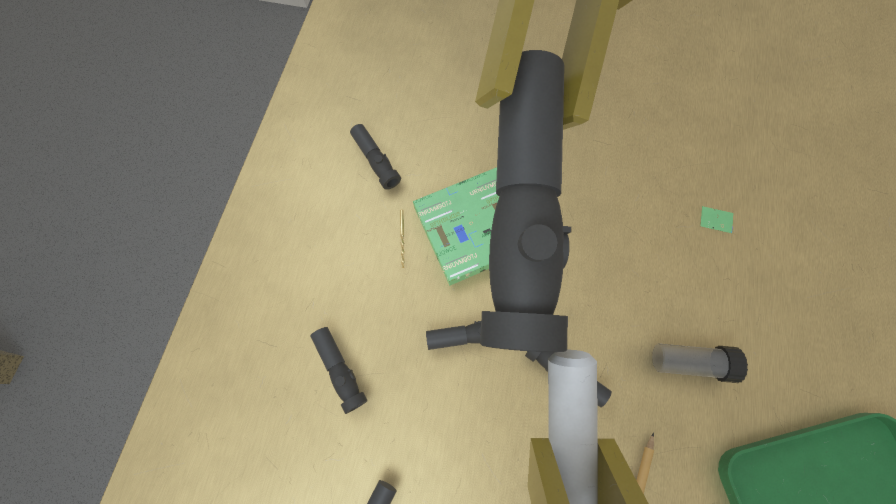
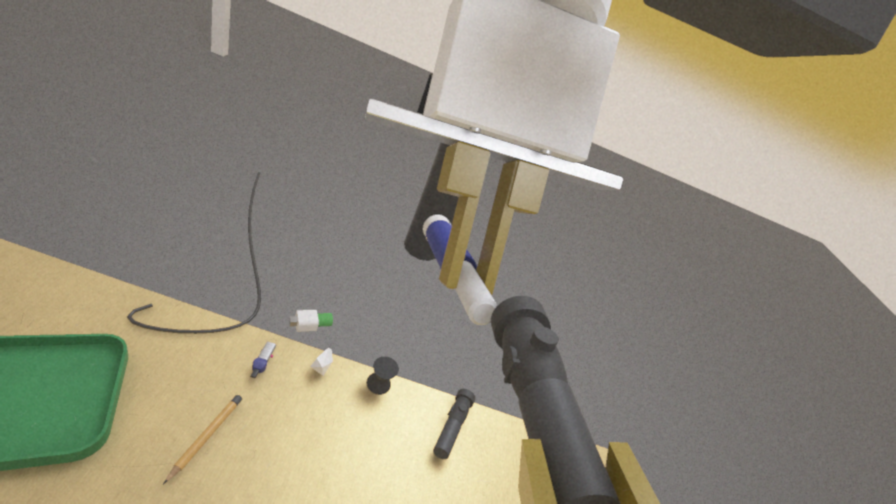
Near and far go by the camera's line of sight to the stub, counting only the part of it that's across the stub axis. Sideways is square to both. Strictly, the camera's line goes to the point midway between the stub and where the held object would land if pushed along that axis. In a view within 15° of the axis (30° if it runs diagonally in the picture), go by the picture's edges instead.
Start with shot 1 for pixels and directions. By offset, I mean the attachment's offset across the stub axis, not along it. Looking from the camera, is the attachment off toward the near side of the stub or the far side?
Near side
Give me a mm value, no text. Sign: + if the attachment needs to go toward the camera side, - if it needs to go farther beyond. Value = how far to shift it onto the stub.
-5
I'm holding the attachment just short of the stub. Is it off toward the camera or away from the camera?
It's off toward the camera.
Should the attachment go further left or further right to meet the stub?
right
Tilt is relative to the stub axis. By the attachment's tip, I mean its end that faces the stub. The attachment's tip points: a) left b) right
a
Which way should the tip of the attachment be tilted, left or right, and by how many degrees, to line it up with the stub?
Right, 2 degrees
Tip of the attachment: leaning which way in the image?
Left
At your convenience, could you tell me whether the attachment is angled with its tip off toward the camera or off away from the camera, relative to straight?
Toward
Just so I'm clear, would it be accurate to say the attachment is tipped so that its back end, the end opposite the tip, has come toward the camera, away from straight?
No
